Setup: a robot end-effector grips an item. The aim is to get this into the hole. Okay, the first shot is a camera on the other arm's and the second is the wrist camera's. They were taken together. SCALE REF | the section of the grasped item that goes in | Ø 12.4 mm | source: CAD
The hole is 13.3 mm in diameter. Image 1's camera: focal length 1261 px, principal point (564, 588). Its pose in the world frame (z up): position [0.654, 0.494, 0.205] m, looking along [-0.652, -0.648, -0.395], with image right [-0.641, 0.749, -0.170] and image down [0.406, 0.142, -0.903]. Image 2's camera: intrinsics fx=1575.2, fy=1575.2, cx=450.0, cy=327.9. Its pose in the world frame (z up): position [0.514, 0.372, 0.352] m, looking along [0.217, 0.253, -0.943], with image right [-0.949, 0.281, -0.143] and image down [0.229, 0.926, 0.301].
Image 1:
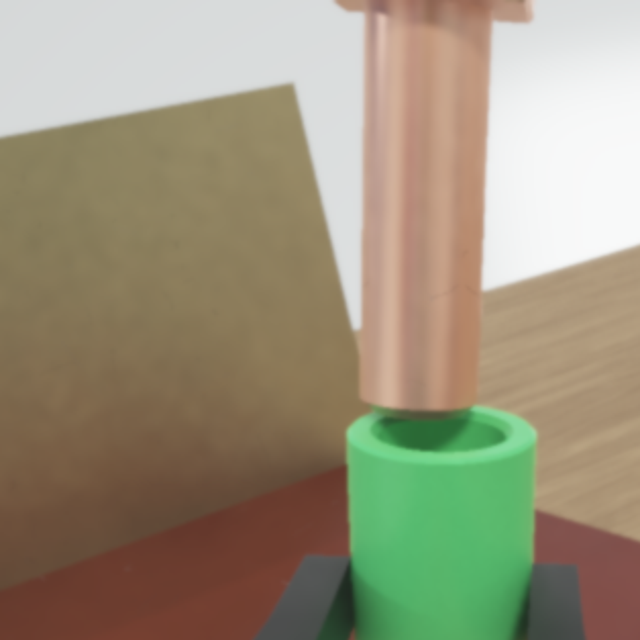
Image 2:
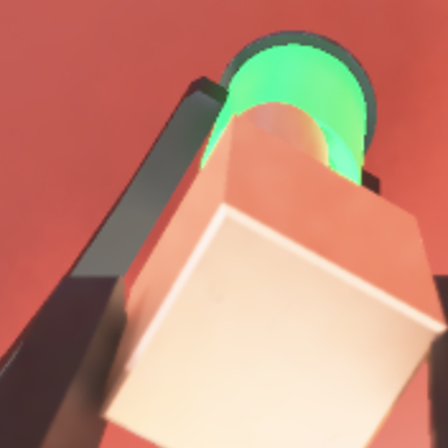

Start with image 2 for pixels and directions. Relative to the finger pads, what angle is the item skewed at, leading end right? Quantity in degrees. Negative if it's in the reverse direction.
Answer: -4
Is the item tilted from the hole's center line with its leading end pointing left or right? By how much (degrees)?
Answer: Left, 3°
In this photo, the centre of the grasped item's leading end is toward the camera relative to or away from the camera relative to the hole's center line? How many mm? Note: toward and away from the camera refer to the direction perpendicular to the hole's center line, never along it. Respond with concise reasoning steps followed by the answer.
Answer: Image 2: leading end at (275, 150), hole at (279, 187)
Image 1: leading end at (418, 410), hole at (442, 429)
Let g be the gap along the axis, d the offset away from image 2's camera, and s the offset to the right in image 2
s ≈ -1.5 mm
In image 2 it looks -4.1 mm out along the axis: 0.35 g + 0.94 d + 0.01 s = -4.1
In image 1 it looks 1.9 mm out along the axis: 0.95 g - 0.29 d + 0.07 s = 1.9
Solving: g = 0.7 mm, d = -4.6 mm
=> Toward, 4.6 mm
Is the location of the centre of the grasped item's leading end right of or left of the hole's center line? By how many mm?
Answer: Left, 1.5 mm
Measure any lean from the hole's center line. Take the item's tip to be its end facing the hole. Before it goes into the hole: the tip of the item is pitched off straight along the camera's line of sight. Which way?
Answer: Away from the lens
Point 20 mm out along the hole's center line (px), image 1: (441, 229)
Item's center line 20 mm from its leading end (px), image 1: (423, 213)
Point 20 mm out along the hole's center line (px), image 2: (265, 250)
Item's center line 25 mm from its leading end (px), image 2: (274, 209)
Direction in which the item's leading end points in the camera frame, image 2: [-0.10, -0.35, 0.93]
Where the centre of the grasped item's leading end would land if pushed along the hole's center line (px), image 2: (275, 149)
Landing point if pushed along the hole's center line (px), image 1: (418, 417)
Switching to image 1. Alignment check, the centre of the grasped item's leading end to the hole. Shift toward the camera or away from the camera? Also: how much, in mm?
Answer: Toward, 4.2 mm
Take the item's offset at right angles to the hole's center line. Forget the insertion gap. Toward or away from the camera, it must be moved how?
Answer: Toward the camera
